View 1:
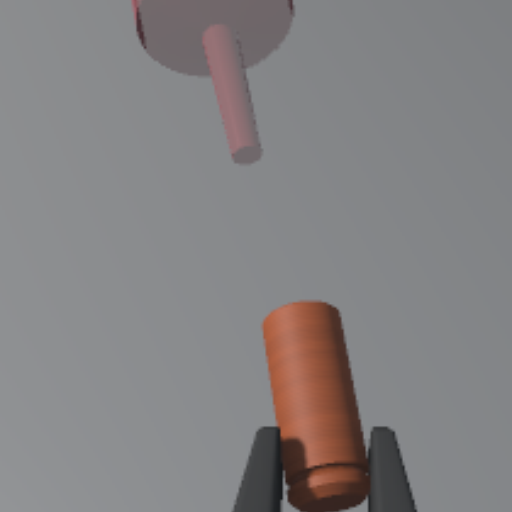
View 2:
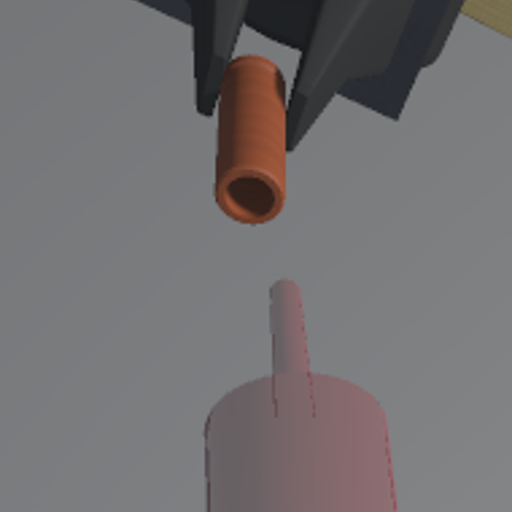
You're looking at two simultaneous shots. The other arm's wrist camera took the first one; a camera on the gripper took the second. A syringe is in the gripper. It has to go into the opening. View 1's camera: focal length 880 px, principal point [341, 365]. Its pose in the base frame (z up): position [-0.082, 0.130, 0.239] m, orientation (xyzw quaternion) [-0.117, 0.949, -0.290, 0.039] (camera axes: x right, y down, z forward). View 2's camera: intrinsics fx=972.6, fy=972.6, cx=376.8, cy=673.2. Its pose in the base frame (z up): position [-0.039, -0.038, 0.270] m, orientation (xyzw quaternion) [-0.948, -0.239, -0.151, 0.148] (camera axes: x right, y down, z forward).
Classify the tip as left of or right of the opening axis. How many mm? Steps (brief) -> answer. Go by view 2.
Tip at [285, 291], opening at [249, 197]
Gap along the axis ≈ 22.3 mm
Pushed straight in, it lands at [286, 171]
Its miss has a component of 35.8 px right
Scale that way ≈ 6.94 px/mm
Offset = 35.8 / 6.94 = 5.2 mm
Answer: 5.2 mm right

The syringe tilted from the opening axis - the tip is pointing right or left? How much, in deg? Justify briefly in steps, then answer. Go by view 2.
Tip at [285, 291]
30 mm back along its center line: [299, 476]
If it were straight, that would be at [283, 478]
The difference has a component of 16.4 px right
At about 8.21 px/mm, that's 16.4 / 8.21 = 2.0 mm
Its rear end leans asin(2.0 / 30) = 4° that way, so its tip points left
Answer: 4 degrees left

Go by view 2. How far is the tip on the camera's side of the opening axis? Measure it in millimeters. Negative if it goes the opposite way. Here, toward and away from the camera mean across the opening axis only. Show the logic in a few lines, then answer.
View 2: tip at [285, 291], opening at [249, 197]
View 1: tip at [247, 155], opening at [300, 318]
Let g be the gap along the axis, d the offset away from view 2's camera, and s the offset to the right in view 2
s ≈ 5.2 mm
In view 2 it looks 10.8 mm out along the axis: 0.66 g + 0.75 d - 0.02 s = 10.8
In view 1 it looks 22.8 mm out along the axis: 0.89 g - 0.43 d + 0.14 s = 22.8
Solving: g = 22.3 mm, d = -5.1 mm
Answer: 5.1

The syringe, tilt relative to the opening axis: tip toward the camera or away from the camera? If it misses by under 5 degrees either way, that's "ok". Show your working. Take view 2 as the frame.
If it were straight, the syringe would be seen about 45° from end-on
It's seen about 45° from end-on
Its rear end leans 45 - 45 = 0°
Answer: ok
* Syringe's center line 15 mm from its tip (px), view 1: [227, 68]
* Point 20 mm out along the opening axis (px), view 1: [279, 192]
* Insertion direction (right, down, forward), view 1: [0.17, 0.90, -0.40]
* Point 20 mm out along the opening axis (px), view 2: [246, 302]
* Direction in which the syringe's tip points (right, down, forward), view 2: [-0.10, -0.91, 0.40]
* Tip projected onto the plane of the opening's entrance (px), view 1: [269, 300]

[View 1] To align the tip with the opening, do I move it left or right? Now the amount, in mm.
3.6 mm right

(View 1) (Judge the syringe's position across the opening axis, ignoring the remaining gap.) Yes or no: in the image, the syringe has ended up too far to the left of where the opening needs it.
Yes
